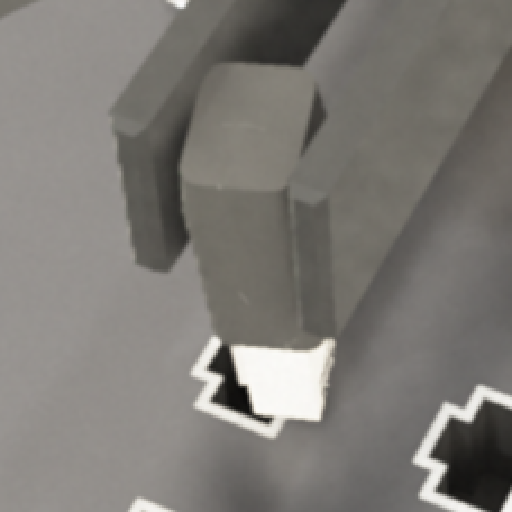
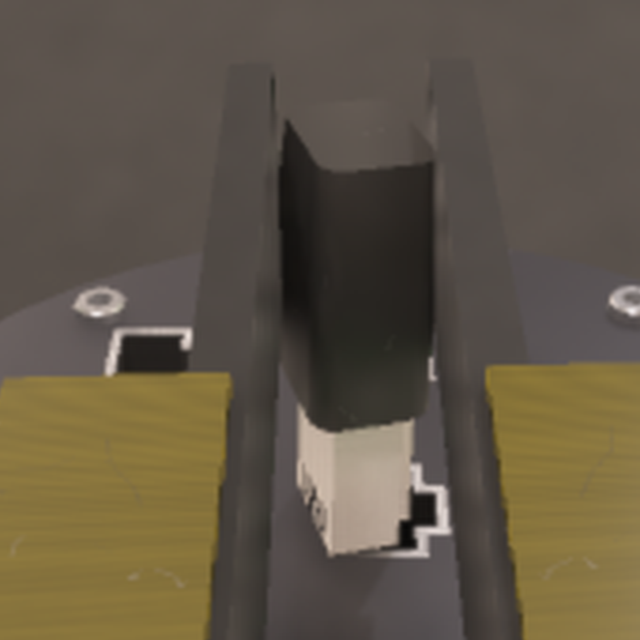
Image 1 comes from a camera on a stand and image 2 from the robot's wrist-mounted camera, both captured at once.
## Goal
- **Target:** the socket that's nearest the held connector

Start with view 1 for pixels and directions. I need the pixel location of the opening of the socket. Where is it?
(266, 368)
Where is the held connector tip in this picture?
(297, 369)
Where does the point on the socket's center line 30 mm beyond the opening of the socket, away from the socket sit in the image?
(239, 194)
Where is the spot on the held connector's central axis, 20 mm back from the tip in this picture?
(275, 258)
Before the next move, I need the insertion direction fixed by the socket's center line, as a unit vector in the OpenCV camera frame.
[0.06, 0.59, 0.80]
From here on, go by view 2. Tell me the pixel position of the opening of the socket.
(378, 509)
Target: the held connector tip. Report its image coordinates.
(346, 514)
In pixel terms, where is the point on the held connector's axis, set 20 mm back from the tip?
(352, 339)
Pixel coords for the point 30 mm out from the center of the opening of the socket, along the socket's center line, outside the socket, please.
(381, 244)
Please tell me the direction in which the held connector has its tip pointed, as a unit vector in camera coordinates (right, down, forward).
[-0.03, 0.90, 0.44]
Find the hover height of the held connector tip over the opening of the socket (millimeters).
0.4
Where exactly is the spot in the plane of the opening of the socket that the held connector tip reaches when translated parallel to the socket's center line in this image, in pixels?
(346, 517)
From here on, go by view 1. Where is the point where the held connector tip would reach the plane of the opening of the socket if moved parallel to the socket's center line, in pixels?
(298, 371)
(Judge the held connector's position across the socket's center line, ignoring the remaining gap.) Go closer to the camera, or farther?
Farther.
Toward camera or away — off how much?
0.9 mm toward the camera.
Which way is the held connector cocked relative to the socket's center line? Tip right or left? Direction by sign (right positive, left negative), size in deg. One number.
+2
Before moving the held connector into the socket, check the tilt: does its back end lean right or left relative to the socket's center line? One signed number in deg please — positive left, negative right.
+2
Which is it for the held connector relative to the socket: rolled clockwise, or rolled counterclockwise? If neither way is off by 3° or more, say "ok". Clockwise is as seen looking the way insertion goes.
counterclockwise
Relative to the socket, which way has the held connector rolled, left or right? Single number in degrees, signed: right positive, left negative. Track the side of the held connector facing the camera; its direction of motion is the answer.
+16
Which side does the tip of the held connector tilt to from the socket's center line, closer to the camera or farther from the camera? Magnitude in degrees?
0°
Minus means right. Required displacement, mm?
3.2 mm
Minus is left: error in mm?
3.2 mm
